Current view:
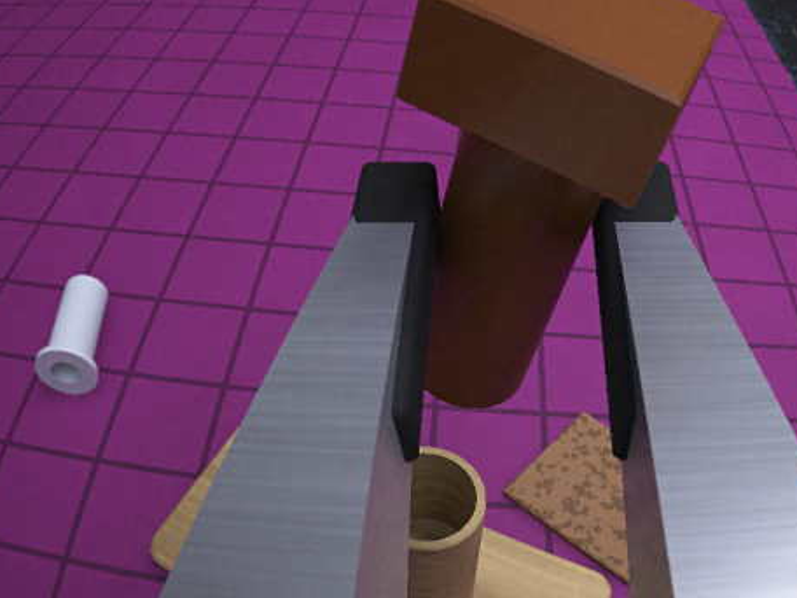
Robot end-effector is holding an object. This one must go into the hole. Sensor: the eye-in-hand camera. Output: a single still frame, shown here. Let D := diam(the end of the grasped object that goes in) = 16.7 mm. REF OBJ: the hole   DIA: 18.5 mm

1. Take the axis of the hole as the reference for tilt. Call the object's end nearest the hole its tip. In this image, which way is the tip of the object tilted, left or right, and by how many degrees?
Left, 9 degrees
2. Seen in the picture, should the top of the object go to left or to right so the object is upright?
left
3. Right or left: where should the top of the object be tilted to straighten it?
left
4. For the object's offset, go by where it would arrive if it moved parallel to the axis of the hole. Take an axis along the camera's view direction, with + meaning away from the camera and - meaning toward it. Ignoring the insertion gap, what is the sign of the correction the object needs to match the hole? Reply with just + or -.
+
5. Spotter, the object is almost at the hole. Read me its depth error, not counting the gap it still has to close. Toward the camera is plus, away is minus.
+2.2 mm
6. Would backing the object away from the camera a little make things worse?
No
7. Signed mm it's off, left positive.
-5.1 mm
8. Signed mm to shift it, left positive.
5.1 mm
